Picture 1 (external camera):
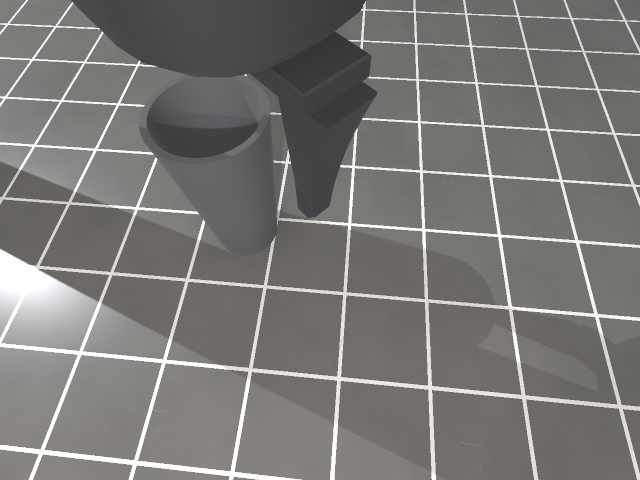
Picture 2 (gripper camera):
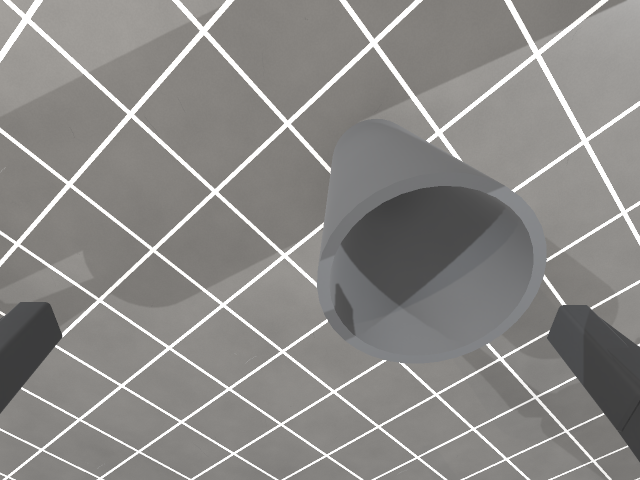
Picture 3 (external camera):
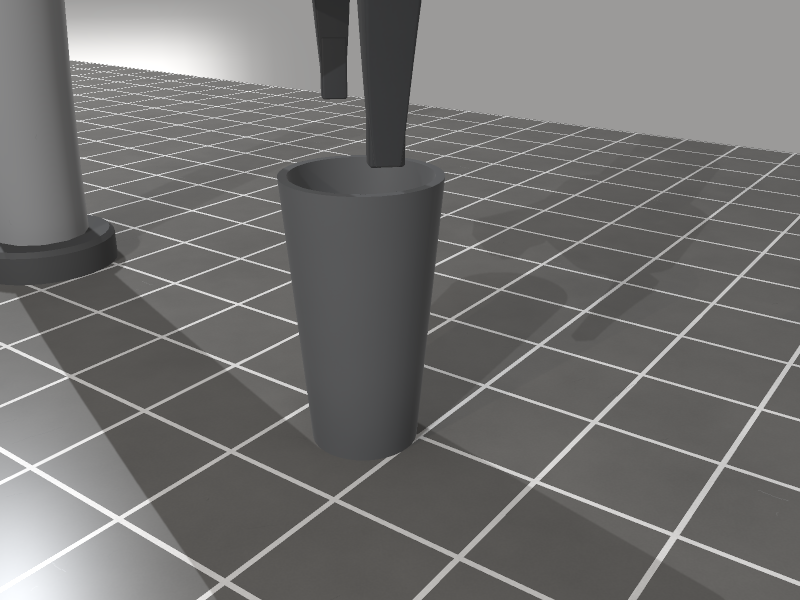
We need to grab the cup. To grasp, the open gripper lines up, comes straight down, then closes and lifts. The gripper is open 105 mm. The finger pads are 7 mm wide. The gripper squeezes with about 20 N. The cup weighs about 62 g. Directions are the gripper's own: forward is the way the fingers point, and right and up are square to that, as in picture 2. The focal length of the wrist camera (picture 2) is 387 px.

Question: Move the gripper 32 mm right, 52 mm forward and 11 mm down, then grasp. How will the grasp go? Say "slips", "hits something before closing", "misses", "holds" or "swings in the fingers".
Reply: holds

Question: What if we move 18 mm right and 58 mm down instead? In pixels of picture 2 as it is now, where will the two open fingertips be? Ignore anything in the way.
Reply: (185, 479) and (552, 477)

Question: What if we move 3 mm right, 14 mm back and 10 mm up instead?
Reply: (9, 331) and (632, 333)

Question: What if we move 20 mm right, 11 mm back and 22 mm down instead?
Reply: (152, 436) and (637, 435)
